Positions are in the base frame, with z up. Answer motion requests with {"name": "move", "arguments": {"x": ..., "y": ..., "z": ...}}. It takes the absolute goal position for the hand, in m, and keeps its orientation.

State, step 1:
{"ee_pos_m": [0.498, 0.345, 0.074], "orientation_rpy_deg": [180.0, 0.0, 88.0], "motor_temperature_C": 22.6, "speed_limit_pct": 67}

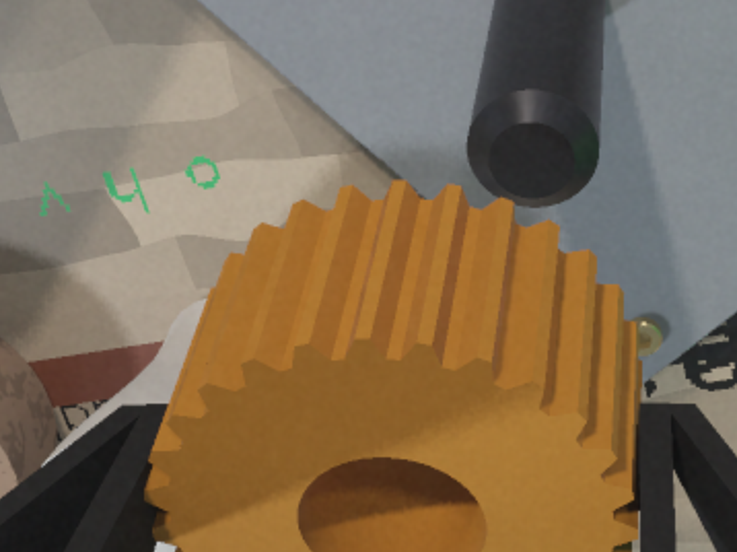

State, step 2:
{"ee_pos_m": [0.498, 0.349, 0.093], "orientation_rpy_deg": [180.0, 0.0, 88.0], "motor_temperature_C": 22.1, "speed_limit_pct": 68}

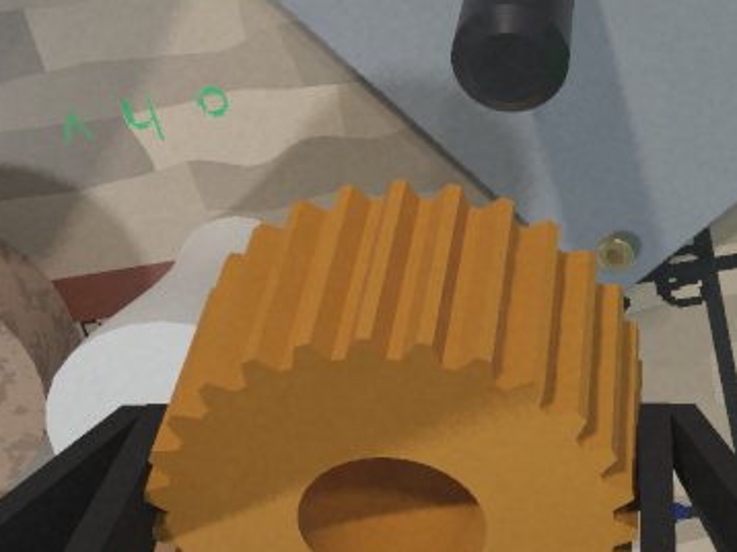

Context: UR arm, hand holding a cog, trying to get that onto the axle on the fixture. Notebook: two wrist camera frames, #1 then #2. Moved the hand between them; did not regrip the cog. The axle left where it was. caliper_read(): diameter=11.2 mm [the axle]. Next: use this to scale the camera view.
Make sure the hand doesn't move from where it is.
{"name": "move", "arguments": {"x": 0.498, "y": 0.349, "z": 0.093}}
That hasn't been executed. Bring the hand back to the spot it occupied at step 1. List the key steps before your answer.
Now at [0.498, 0.349, 0.093]
Move by [0.000, -0.004, -0.019]
x: 0.498 + 0.000 = 0.498
y: 0.349 - 0.004 = 0.345
z: 0.093 - 0.019 = 0.074
=> {"name": "move", "arguments": {"x": 0.498, "y": 0.345, "z": 0.074}}
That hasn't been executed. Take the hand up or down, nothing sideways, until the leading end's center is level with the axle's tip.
{"name": "move", "arguments": {"x": 0.498, "y": 0.349, "z": 0.050}}
